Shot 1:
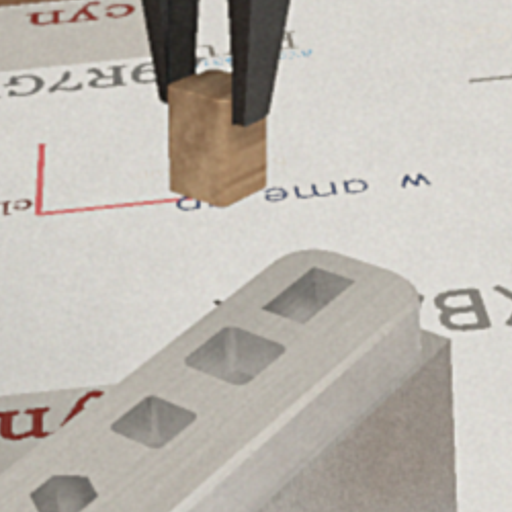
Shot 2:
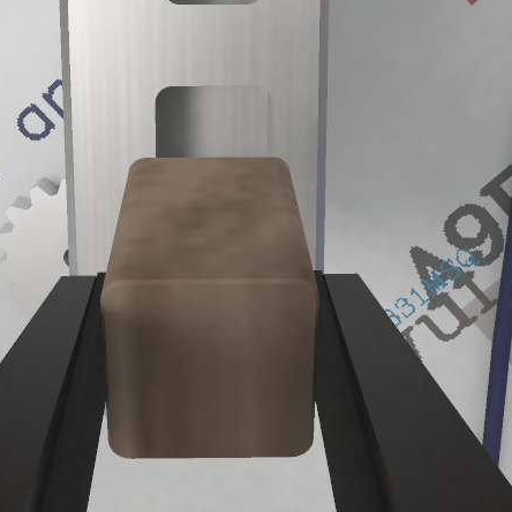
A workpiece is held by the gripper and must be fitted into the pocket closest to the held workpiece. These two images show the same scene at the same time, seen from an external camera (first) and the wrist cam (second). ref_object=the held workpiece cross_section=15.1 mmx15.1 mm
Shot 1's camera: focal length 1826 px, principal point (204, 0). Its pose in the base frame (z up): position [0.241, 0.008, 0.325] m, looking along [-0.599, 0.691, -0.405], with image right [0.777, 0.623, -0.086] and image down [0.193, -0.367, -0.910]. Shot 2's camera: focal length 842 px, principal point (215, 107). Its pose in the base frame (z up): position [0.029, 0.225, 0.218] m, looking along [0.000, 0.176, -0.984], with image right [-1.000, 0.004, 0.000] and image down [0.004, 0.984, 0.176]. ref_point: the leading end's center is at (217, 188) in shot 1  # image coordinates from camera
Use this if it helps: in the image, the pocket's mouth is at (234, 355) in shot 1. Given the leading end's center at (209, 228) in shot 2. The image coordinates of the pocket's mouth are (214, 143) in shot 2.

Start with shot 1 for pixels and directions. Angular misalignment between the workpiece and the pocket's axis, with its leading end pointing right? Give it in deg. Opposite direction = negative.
-5.3

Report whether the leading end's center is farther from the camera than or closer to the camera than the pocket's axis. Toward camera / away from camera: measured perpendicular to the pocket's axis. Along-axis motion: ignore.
closer

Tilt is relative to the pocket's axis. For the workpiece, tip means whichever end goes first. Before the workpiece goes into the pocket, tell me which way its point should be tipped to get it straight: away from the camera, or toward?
Away

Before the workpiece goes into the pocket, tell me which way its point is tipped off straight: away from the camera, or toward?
Toward

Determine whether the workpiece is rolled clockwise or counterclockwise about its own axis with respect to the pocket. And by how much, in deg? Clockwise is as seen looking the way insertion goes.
0.0°
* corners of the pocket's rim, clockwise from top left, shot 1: (179, 362), (228, 323), (290, 347), (242, 388)
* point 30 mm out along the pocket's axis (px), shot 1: (223, 233)
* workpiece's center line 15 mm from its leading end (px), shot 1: (218, 119)
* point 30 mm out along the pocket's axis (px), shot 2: (213, 203)
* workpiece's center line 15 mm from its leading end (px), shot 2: (210, 315)
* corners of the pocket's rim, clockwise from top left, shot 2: (154, 86), (272, 85), (272, 199), (156, 200)
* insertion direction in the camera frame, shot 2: [0.00, -0.18, 0.98]
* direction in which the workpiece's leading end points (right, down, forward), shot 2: [-0.01, -0.32, 0.95]
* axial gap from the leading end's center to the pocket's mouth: 41.1 mm
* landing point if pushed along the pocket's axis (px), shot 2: (211, 138)
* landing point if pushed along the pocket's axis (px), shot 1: (233, 357)

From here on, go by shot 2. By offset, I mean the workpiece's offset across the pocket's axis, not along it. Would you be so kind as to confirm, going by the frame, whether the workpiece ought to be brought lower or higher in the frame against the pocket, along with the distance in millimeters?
Lower, 0.8 mm

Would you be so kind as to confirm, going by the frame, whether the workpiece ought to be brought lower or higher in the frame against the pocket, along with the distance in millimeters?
Lower, 0.8 mm
